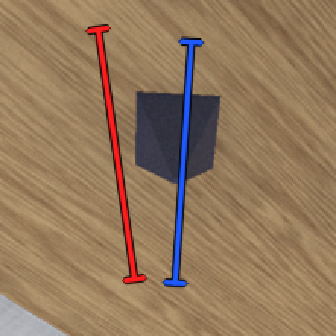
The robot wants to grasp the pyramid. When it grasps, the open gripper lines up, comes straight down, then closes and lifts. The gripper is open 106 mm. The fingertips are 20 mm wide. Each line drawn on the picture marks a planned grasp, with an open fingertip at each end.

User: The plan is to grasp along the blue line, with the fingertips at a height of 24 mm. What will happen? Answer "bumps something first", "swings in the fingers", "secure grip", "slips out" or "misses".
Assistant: secure grip
